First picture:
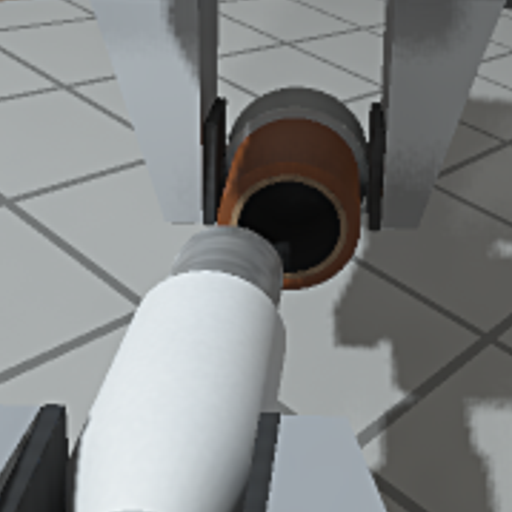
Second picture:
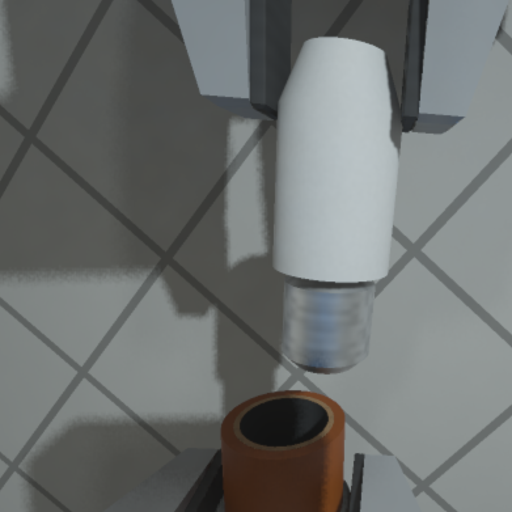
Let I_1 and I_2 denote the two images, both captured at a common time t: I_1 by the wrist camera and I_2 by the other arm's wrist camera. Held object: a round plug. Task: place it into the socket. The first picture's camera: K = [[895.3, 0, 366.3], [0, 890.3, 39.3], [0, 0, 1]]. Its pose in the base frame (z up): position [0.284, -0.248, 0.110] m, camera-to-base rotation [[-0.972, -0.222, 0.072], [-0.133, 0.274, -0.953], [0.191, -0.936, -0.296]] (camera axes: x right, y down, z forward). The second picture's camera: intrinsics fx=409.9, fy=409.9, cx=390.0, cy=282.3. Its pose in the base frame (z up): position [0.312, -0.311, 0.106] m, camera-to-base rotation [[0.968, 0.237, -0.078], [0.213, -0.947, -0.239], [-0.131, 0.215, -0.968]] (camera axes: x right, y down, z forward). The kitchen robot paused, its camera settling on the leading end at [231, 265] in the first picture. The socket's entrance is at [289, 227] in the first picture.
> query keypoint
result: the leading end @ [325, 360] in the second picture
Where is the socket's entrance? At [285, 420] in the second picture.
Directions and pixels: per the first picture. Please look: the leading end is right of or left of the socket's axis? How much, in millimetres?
Left, 6.1 mm
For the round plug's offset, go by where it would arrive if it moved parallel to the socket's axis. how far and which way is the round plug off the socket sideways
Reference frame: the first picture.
6.1 mm left
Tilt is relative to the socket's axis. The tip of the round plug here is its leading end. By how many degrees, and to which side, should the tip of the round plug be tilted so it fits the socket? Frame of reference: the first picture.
3° to the left
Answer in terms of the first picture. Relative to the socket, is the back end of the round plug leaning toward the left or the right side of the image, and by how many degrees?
Toward the left side, 3 degrees
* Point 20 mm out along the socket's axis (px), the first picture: [278, 318]
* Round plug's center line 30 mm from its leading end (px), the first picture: [174, 453]
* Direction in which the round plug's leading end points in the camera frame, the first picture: [0.02, -0.29, 0.96]
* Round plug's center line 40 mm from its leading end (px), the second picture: [345, 63]
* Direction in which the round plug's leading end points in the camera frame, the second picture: [-0.10, 0.97, 0.24]
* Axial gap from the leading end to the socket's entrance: 10.5 mm
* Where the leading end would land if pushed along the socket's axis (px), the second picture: [324, 423]
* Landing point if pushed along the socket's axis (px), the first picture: [241, 222]
